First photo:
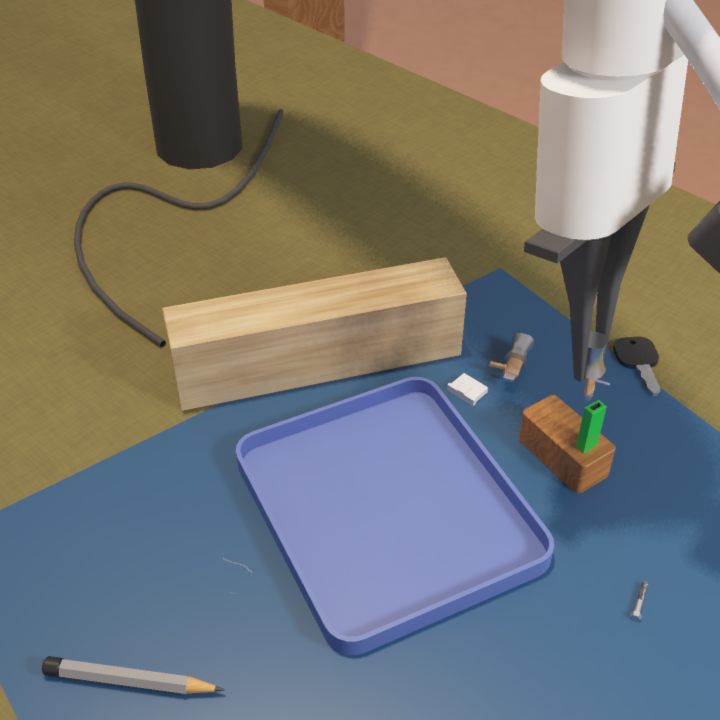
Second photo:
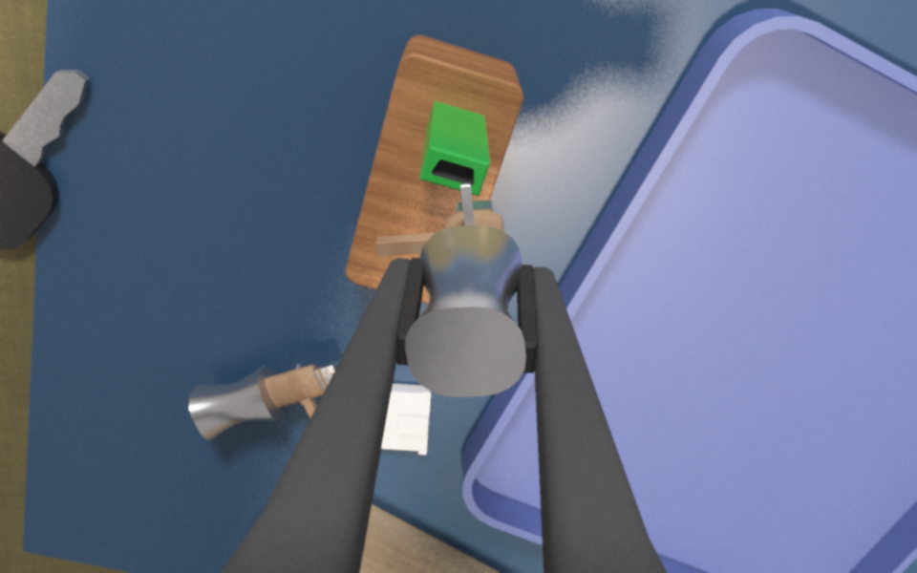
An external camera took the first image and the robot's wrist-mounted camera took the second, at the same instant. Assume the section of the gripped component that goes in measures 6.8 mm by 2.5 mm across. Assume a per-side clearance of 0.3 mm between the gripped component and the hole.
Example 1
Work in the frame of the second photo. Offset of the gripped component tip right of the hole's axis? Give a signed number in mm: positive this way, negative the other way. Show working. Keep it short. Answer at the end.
Tip at x=475, y=207, hole at x=454, y=172
Gap along the axis ≈ 7.1 mm
Pushed straight in, it lands at x=474, y=192
Its miss has a component of 19.3 px right
Scale that way ≈ 6.03 px/mm
Offset = 19.3 / 6.03 = 3.2 mm
Answer: 3.2

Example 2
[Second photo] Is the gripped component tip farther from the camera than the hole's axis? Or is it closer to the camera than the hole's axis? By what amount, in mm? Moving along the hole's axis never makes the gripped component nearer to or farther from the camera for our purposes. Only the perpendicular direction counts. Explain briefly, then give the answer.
The second photo: tip at x=475, y=207, hole at x=454, y=172
The first photo: tip at x=588, y=397, hole at x=595, y=406
Let g be the gap along the axis, d the offset away from the second photo's camera, and s the offset to the right in the second photo
s ≈ 3.2 mm
In the second photo it looks 5.5 mm out along the axis: 0.31 g + 0.95 d - 0.04 s = 5.5
In the first photo it looks 3.8 mm out along the axis: 0.71 g + 0.22 d - 0.67 s = 3.8
Solving: g = 7.3 mm, d = 3.6 mm
Answer: farther, 3.6 mm

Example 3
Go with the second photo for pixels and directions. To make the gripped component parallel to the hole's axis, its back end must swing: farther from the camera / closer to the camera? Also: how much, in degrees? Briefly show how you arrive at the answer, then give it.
If it were straight, the gripped component would be seen about 21° from end-on
It's seen about 28° from end-on
Its back end leans 28 - 21 = 7° farther from the camera, so its tip points closer to the camera
Answer: closer, 7 deg

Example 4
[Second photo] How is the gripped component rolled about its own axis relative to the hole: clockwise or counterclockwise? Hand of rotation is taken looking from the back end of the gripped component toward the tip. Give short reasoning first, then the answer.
Across its tip, its midline runs from x=454, y=209 to x=496, y=206
Matched to the hole, that would run from x=454, y=201 to x=495, y=213
So it's rolled about 23° counterclockwise
Answer: counterclockwise

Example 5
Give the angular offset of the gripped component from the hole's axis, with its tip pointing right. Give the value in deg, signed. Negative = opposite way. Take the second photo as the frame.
3
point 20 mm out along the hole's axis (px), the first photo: x=601, y=379
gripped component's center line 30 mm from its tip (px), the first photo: x=593, y=351
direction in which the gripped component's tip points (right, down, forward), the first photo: [0.07, 0.80, 0.60]
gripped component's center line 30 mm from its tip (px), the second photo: x=468, y=317
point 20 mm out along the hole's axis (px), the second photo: x=453, y=216
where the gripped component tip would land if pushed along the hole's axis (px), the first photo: x=586, y=407
